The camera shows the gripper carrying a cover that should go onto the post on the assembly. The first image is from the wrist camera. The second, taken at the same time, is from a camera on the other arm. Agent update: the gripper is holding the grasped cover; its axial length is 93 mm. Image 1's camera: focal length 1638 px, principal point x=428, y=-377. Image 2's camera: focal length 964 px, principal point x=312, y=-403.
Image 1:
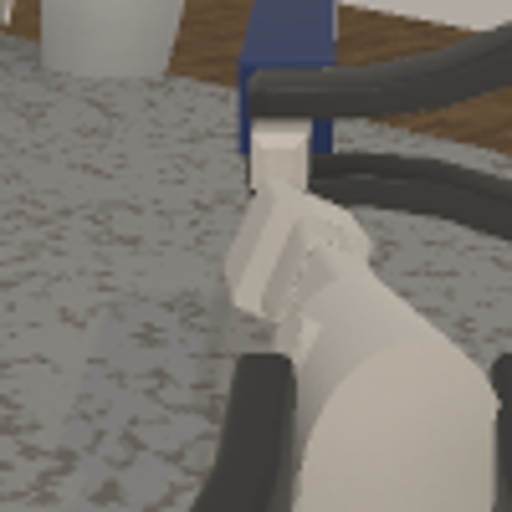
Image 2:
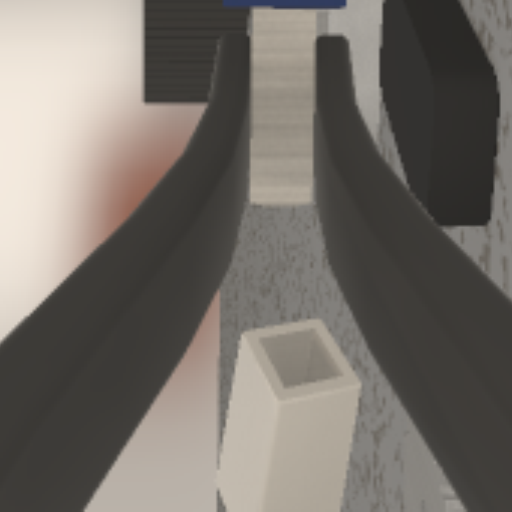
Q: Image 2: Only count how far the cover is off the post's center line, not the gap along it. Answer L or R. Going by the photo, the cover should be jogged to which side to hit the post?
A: L
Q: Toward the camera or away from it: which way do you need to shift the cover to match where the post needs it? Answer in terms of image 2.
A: Away
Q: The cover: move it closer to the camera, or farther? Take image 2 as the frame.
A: Farther
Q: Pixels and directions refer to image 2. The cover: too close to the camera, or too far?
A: Too close
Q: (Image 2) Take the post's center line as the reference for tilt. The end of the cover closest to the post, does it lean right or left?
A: It leans right.
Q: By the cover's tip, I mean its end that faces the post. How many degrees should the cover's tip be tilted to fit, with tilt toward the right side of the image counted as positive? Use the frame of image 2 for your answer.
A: -9°
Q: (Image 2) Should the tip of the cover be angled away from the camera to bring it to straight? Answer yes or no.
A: no
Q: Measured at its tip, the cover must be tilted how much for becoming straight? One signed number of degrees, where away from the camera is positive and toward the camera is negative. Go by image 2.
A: -7°
